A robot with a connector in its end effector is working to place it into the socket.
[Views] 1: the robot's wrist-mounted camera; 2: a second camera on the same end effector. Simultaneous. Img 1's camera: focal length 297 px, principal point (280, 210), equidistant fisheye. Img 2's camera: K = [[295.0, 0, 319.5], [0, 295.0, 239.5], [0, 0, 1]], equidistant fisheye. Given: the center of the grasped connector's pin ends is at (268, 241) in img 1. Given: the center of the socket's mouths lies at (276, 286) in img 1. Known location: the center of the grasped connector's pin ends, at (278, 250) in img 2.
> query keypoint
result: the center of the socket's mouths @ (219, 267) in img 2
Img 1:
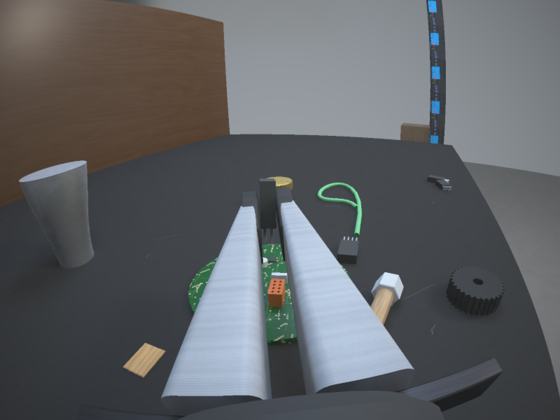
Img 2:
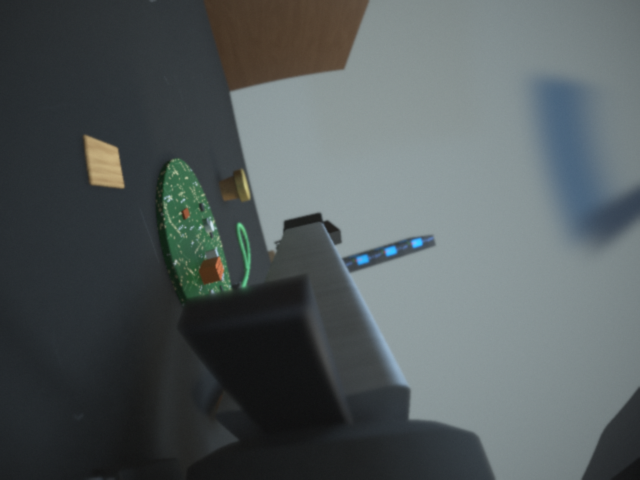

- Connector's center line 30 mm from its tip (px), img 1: (267, 185)
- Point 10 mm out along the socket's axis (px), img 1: (275, 272)
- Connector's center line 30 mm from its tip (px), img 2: (329, 232)
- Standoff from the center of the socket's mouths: 33 mm
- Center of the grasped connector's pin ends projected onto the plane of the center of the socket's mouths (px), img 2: (217, 267)
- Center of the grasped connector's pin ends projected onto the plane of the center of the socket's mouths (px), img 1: (271, 290)
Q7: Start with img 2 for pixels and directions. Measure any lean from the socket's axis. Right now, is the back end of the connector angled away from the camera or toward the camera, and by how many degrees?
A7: Away from the camera, 11 degrees
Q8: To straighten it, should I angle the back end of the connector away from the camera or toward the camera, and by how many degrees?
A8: Toward the camera, 11 degrees
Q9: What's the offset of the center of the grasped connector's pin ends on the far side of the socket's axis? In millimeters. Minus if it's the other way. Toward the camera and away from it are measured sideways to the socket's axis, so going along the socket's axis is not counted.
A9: -5
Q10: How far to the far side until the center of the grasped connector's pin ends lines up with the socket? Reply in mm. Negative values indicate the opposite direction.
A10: +5
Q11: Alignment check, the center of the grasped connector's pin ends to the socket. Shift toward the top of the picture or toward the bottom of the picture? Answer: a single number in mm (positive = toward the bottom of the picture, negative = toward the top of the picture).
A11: +1
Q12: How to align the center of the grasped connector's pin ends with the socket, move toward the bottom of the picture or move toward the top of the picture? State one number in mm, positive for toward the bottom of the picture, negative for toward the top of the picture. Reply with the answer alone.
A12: +1
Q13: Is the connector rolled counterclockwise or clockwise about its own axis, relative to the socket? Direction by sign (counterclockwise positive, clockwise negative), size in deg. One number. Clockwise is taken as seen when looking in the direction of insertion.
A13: +11
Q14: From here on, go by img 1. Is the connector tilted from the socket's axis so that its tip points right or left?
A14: Left
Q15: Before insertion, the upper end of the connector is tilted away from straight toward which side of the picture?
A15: Right
